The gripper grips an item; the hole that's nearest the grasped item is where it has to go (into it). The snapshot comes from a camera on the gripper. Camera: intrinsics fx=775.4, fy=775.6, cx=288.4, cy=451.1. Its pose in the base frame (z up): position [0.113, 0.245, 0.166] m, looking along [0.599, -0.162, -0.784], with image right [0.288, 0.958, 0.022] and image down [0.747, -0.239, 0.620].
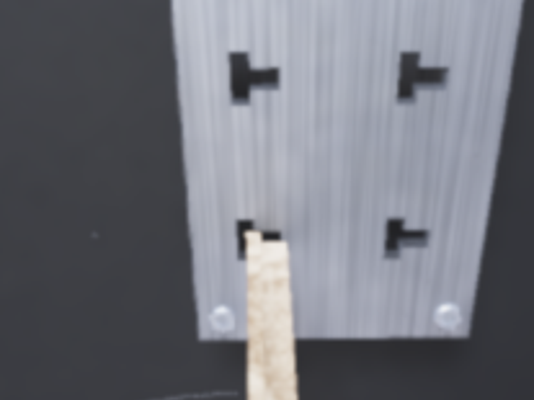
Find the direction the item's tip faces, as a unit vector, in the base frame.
[-0.24, 0.05, -0.97]

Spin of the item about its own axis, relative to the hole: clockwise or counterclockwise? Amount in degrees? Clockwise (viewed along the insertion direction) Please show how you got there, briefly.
Across its tip, its midline runs from (250, 246) to (283, 246)
Matched to the hole, that would run from (250, 246) to (283, 246)
So it's rolled about 0°
Final answer: 0°

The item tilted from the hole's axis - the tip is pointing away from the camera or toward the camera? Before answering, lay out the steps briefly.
Tip at (266, 246)
30 mm back along its center line: (271, 357)
If it were straight, that would be at (266, 322)
The difference has a component of 37.9 px away from the camera
At about 5.23 px/mm, that's 37.9 / 5.23 = 7.2 mm
Its tail end leans asin(7.2 / 30) = 14° that way, so its tip points toward the camera
Final answer: Toward

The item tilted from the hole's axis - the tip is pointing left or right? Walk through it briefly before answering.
Tip at (266, 246)
30 mm back along its center line: (271, 357)
If it were straight, that would be at (266, 322)
The difference has a component of 4.8 px right
At about 5.99 px/mm, that's 4.8 / 5.99 = 0.8 mm
Its tail end leans asin(0.8 / 30) = 2° that way, so its tip points left
Final answer: Left

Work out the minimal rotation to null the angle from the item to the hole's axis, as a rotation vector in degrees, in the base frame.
[-3, -14, 0]

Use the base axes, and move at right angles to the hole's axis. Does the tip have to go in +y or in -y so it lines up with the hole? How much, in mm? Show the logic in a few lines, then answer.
Move right ≈ -1.6 mm, along [0.32, 0.95, 0.00]
Move away from the camera ≈ -0.8 mm, along [0.95, -0.32, 0.00]
y: -1.6 × 0.95 + -0.8 × -0.32 = -1.3 mm
Final answer: 1.3 mm -y

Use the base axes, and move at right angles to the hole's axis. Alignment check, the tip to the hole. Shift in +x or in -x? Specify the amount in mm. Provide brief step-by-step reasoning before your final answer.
Move right ≈ -1.6 mm, along [0.32, 0.95, 0.00]
Move away from the camera ≈ -0.8 mm, along [0.95, -0.32, 0.00]
x: -1.6 × 0.32 + -0.8 × 0.95 = -1.3 mm
Final answer: 1.3 mm -x

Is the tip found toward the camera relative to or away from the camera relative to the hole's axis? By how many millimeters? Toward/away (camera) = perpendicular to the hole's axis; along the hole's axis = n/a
0.8 mm away

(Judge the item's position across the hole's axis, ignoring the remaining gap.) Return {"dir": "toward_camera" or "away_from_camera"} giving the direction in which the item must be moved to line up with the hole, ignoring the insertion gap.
{"dir": "toward_camera"}

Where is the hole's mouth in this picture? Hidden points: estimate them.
(258, 240)

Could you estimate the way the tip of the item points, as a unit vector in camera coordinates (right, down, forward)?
[-0.04, -0.79, 0.61]

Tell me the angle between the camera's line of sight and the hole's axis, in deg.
23

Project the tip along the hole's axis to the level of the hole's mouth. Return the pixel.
(266, 244)
